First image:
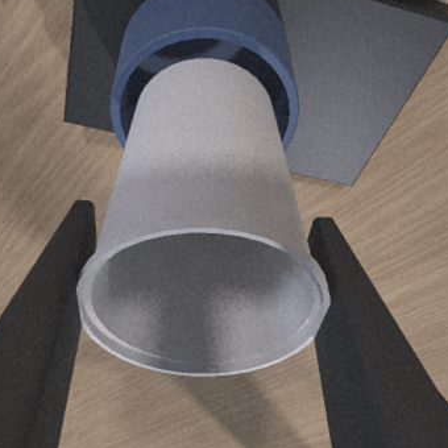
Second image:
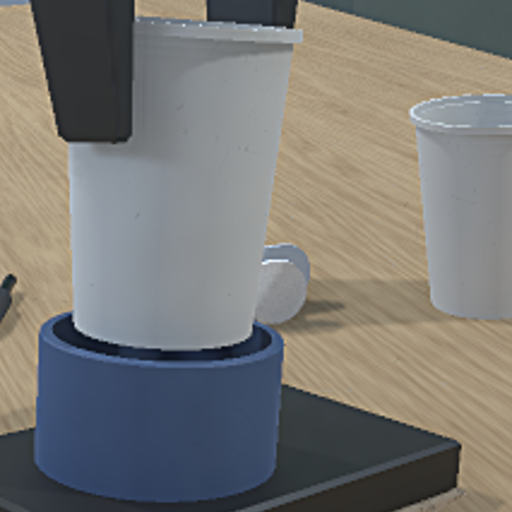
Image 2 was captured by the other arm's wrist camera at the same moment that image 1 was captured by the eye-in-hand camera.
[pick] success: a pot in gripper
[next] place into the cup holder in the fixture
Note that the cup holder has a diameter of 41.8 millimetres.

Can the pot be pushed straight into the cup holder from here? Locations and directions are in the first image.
Yes. It's lined up and straight, so push it straight in.
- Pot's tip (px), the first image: [204, 122]
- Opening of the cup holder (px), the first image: [204, 119]
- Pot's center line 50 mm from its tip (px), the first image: [202, 283]
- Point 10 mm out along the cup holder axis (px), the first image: [204, 144]
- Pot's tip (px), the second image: [163, 326]
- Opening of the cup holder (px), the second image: [163, 332]
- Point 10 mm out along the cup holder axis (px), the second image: [166, 281]
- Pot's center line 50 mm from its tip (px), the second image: [178, 61]
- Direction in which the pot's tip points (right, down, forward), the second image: [-0.08, 0.98, 0.20]
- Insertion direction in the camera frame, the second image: [-0.08, 0.98, 0.20]
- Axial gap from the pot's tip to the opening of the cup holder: 1.2 mm
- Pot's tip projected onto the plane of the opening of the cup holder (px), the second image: [163, 332]
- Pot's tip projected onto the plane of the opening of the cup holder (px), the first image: [204, 119]
